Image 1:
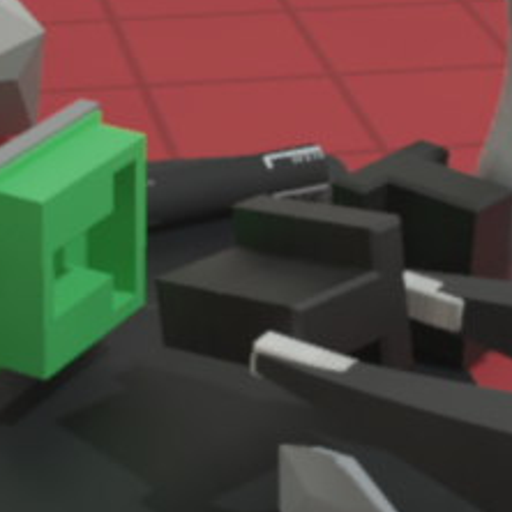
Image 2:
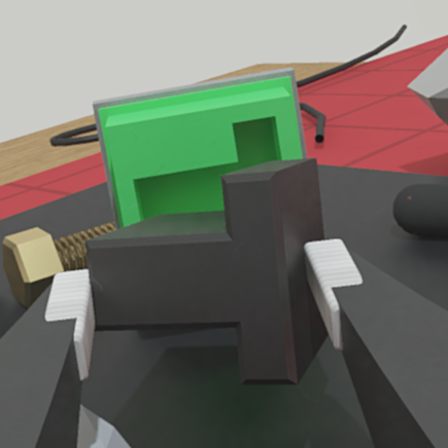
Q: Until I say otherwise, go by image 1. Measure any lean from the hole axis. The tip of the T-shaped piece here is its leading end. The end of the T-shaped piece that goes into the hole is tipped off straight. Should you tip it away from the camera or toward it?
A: toward
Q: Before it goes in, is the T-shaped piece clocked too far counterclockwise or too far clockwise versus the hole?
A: clockwise
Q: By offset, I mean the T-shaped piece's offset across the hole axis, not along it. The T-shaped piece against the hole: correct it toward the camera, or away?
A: toward the camera
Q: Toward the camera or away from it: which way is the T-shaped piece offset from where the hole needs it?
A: Away
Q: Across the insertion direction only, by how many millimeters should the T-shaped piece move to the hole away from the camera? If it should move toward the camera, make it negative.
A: -5.0 mm
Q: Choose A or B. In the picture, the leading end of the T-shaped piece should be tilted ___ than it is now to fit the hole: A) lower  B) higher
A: B
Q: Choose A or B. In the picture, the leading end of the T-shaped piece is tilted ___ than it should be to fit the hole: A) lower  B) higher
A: A
